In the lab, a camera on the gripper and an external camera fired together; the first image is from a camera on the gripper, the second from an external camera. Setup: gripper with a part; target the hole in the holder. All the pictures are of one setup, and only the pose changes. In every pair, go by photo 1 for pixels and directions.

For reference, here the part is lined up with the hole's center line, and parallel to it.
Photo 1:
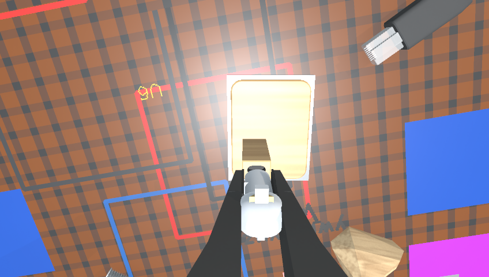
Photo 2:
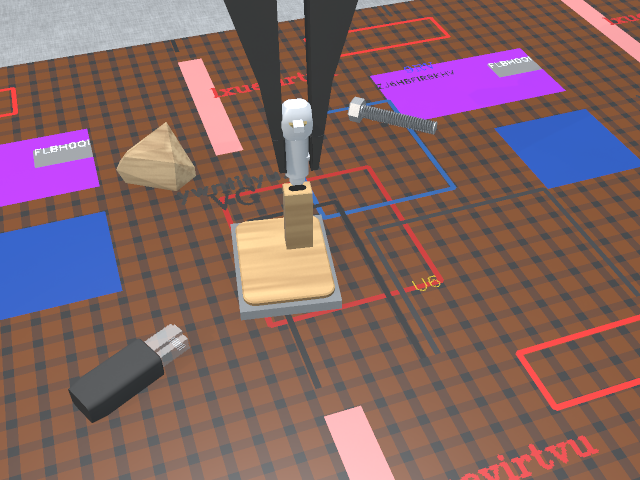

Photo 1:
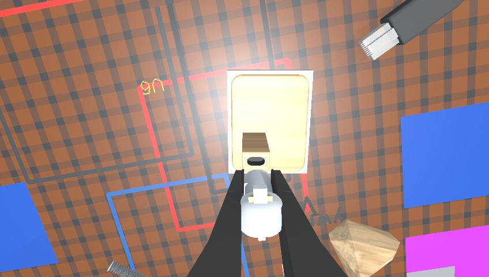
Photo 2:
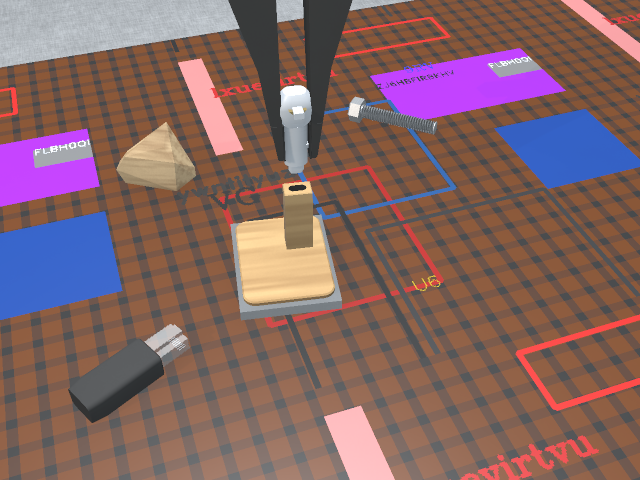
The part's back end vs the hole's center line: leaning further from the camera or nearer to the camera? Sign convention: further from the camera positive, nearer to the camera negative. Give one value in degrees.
0
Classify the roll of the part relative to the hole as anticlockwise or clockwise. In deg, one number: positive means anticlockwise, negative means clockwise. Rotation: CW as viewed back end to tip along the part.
3
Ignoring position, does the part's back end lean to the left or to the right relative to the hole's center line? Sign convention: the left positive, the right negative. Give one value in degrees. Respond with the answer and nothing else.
0
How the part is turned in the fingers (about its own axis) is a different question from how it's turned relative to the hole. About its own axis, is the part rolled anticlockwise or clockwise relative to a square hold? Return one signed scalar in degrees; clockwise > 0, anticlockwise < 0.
-3
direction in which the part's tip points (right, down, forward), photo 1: [0.00, -0.28, 0.96]

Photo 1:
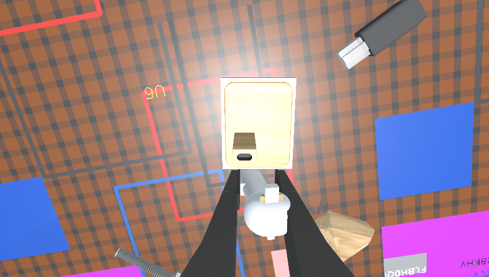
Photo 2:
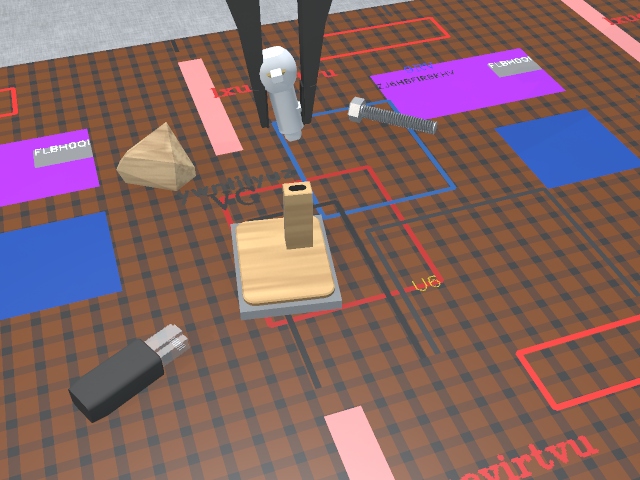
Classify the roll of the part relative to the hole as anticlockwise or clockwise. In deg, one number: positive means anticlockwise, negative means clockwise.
0
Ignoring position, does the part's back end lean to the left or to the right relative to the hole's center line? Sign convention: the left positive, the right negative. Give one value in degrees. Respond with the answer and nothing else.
-11
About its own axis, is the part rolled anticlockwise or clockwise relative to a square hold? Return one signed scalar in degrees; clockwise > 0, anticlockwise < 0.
0
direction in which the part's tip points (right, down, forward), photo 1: [-0.19, -0.27, 0.94]

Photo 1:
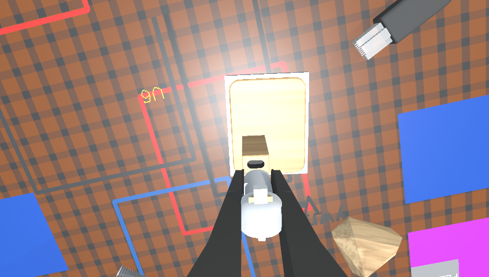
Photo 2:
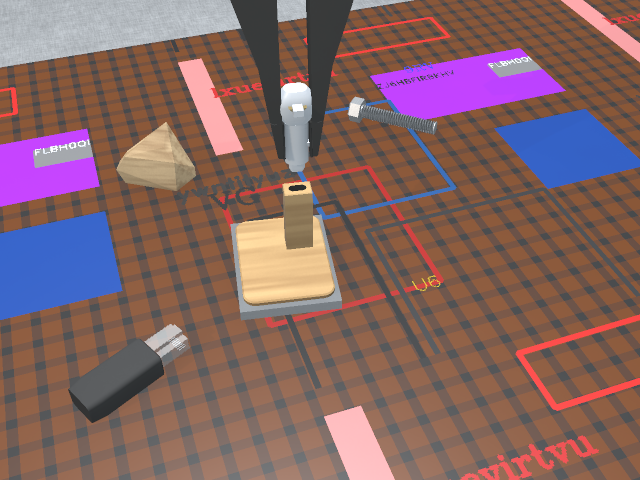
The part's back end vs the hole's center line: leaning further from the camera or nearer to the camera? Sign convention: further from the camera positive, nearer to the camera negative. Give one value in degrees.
0
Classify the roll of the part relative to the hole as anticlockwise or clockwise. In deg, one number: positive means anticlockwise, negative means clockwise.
0
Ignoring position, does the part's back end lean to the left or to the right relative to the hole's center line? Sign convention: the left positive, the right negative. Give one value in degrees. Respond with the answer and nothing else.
0
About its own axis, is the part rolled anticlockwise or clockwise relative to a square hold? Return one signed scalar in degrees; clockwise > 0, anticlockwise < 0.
-2
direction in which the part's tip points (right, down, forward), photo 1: [0.00, -0.29, 0.96]

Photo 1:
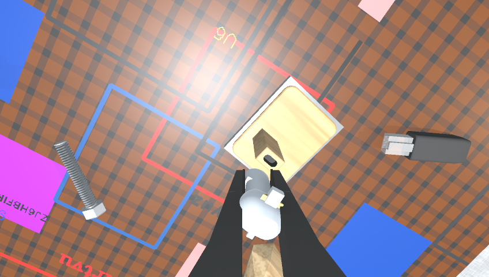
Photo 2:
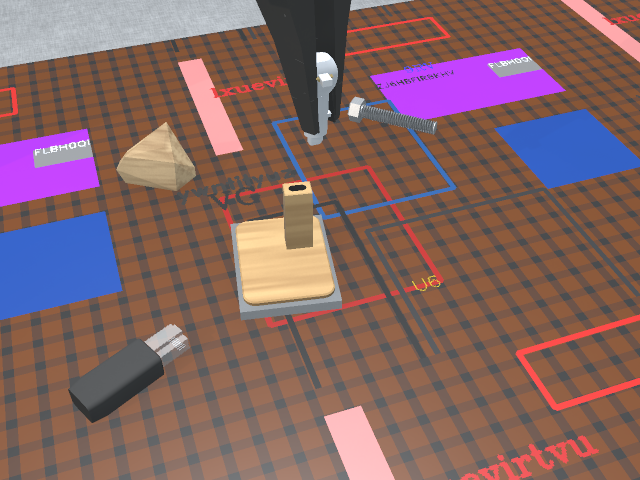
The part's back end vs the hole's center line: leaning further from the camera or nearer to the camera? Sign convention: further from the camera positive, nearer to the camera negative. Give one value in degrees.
-2
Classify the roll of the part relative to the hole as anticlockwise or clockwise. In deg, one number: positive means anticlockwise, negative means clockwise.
12
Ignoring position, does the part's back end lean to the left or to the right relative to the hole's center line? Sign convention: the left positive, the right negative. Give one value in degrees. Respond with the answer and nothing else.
1
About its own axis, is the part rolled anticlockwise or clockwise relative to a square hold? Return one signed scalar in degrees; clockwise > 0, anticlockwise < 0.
30
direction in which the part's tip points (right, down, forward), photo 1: [0.00, -0.28, 0.96]

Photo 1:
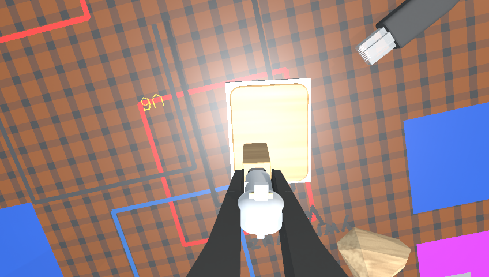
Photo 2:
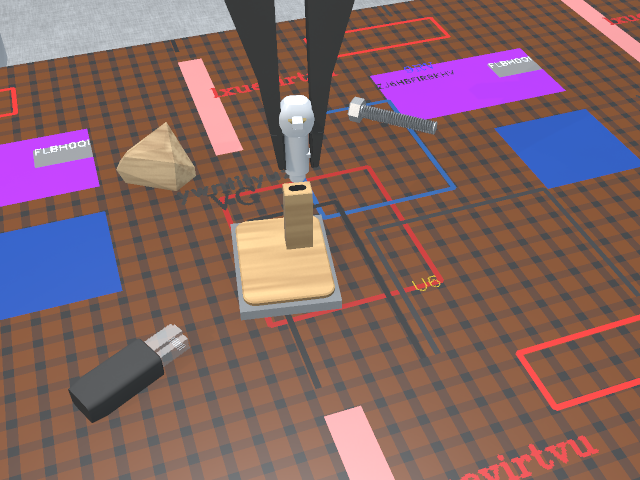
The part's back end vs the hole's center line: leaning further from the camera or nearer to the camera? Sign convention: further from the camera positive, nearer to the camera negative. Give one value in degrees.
0
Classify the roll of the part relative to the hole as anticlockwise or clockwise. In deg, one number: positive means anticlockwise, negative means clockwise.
-3
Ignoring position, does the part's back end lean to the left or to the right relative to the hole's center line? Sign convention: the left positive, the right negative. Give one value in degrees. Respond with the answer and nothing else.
0
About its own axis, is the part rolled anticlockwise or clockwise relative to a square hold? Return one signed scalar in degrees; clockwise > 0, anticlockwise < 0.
0
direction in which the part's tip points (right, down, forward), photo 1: [0.01, -0.25, 0.97]
